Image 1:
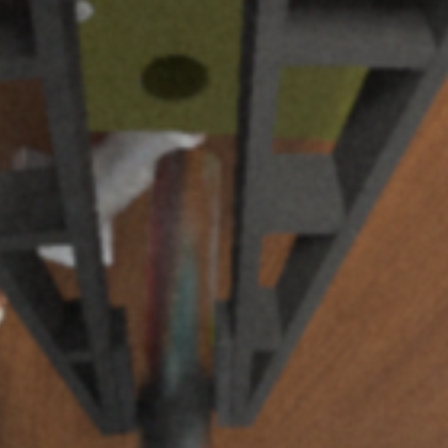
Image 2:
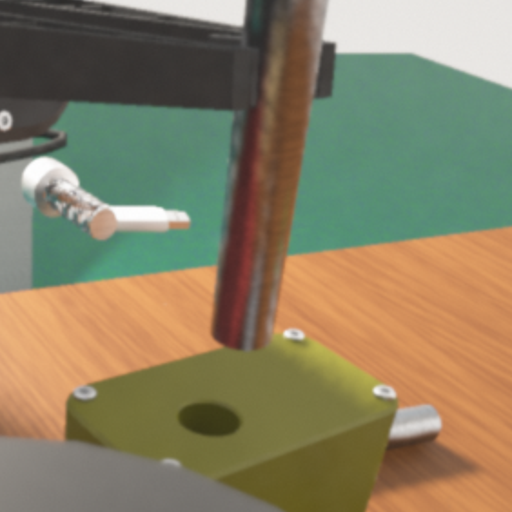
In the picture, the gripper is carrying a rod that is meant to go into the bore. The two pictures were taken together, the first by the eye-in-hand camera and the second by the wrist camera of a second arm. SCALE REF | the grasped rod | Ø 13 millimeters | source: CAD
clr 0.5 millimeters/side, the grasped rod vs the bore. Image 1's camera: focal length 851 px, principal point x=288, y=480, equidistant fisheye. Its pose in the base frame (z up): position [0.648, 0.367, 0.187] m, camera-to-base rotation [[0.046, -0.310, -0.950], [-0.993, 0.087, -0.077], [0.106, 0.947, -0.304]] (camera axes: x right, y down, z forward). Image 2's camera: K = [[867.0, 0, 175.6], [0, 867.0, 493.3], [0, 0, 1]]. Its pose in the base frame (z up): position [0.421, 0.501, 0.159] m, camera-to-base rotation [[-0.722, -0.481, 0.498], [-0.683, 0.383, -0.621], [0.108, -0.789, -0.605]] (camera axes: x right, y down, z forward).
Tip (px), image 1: x=187, y=167
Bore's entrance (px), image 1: x=173, y=80
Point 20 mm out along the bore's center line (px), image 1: x=177, y=151
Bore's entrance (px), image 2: x=209, y=417
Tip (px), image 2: x=241, y=333
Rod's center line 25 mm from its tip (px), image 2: x=257, y=217
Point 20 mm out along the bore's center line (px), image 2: x=222, y=335
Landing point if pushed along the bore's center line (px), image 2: x=226, y=421
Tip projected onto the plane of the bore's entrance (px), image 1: x=183, y=90
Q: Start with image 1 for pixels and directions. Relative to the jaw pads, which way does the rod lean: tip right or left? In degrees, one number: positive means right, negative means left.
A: 5
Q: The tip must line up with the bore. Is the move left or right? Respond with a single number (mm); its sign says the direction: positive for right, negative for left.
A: -1.9
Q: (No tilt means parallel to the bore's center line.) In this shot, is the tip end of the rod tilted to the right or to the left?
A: It's tilted to the right.
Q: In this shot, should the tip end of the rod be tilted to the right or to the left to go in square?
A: It should be tilted to the left.
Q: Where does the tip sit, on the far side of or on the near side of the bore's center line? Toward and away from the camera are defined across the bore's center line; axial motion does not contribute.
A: Far side
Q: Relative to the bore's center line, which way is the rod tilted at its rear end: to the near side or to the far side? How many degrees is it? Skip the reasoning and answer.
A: Far side, 2 degrees
